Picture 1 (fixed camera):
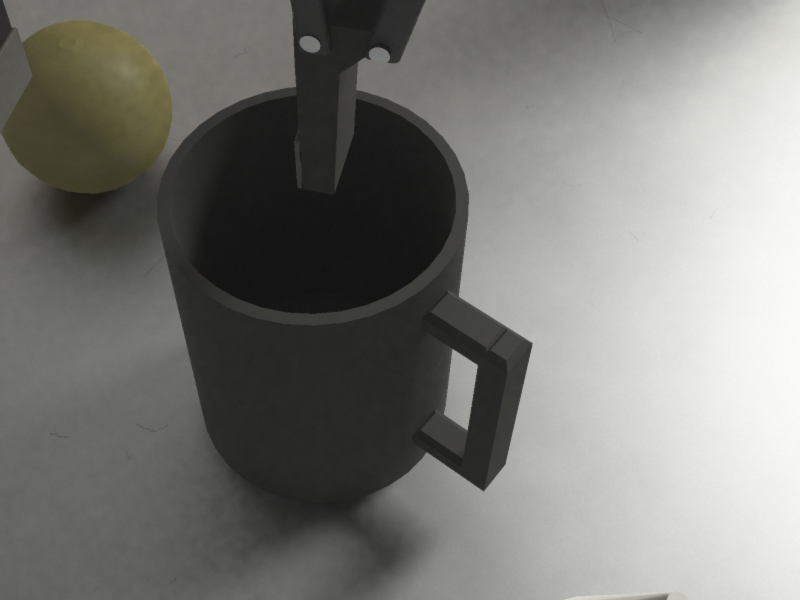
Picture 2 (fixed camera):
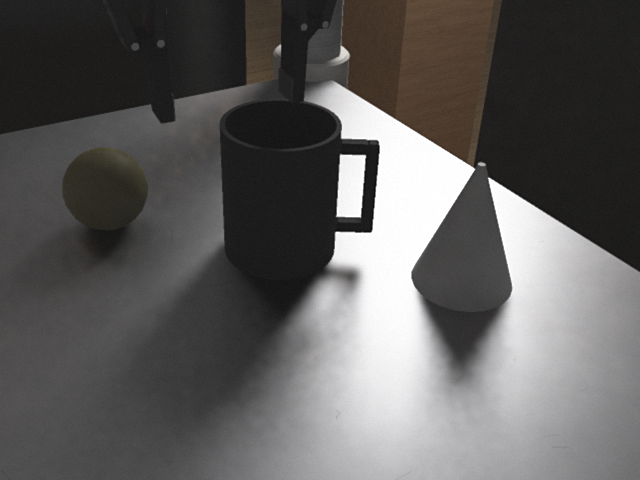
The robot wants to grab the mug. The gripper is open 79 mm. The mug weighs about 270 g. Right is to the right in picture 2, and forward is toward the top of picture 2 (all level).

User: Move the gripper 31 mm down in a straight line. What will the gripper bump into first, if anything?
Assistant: Nothing
